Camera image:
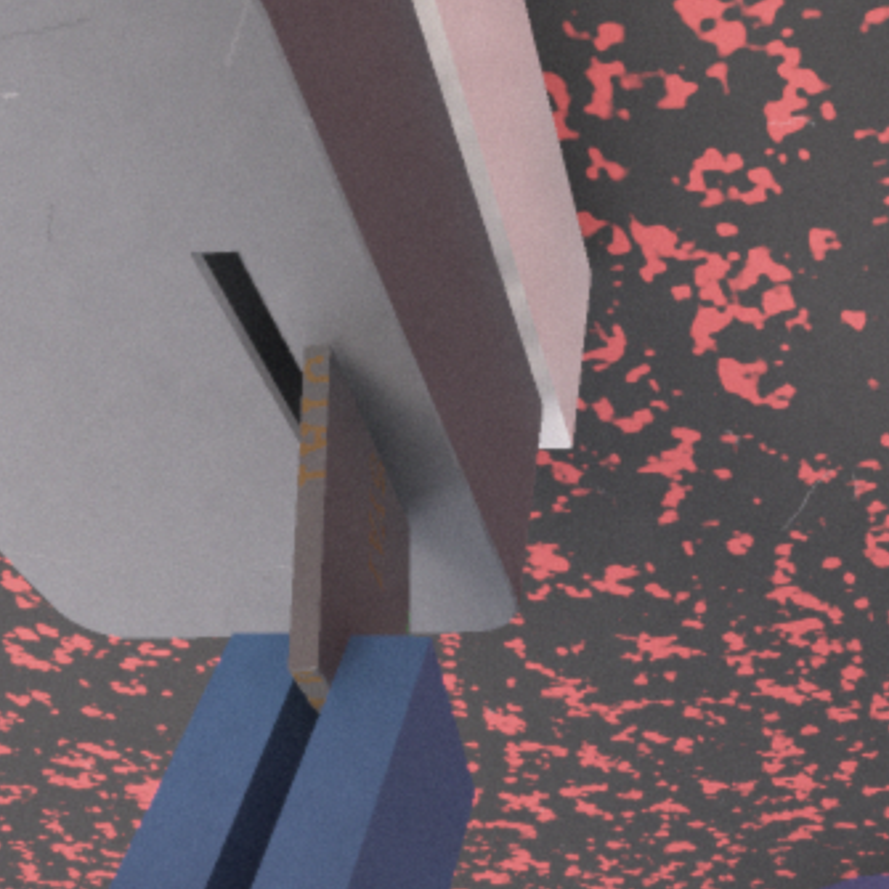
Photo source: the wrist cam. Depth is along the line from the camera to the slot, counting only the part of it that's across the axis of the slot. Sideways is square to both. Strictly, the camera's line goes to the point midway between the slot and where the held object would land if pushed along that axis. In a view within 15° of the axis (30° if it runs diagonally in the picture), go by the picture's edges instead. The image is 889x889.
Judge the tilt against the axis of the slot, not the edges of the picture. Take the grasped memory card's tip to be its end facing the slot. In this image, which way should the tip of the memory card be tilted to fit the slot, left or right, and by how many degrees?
Right, 7.0 degrees

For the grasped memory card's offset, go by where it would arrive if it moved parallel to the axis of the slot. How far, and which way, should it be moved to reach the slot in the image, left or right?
7.5 mm left

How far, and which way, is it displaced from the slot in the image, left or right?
7.5 mm right

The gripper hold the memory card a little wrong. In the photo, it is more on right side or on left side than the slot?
Right side

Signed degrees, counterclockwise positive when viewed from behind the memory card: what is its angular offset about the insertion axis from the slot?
-2.2

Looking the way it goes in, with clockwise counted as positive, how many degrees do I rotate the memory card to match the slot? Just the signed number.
-2.2

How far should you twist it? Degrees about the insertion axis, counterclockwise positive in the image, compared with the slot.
+2.2

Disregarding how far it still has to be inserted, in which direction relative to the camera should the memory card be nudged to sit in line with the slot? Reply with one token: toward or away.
toward

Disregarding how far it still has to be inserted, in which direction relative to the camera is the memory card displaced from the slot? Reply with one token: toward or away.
away

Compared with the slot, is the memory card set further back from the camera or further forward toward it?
Further back

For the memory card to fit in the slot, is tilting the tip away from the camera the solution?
No

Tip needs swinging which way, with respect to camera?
Toward the camera.
